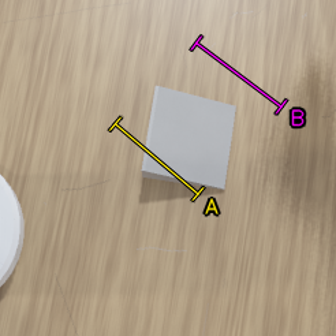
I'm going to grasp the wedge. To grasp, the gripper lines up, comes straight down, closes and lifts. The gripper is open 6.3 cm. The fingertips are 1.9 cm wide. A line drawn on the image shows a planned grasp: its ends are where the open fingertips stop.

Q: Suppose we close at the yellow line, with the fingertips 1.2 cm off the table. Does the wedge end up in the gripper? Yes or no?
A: No
